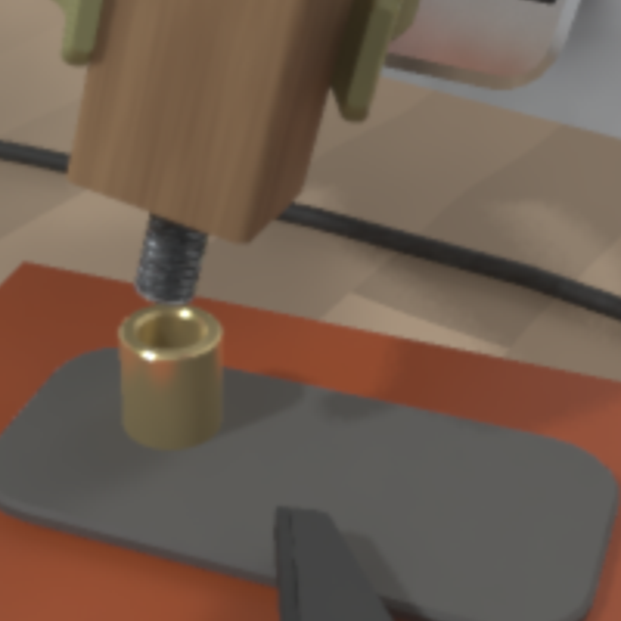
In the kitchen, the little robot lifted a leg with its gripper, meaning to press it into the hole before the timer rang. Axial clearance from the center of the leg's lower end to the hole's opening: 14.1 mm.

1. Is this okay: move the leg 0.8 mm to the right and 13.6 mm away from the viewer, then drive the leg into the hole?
Not yet. Tilt the leg's top 13° to the left and 4° toward the viewer, pivoting on its tip. Then make that move, and guide it straight in.
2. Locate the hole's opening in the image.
(170, 329)
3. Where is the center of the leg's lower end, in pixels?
(163, 292)
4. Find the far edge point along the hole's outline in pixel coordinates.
(169, 311)
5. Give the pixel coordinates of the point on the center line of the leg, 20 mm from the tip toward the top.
(197, 144)
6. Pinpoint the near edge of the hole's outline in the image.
(170, 347)
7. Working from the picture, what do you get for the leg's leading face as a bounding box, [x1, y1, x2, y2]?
[134, 277, 193, 307]
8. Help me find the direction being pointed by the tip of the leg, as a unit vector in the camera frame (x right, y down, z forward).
[-0.22, 0.83, 0.52]
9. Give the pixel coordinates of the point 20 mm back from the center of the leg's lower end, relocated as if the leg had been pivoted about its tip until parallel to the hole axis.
(160, 146)
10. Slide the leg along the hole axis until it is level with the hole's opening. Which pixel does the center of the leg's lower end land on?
(165, 384)
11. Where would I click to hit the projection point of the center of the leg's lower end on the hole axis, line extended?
(168, 239)
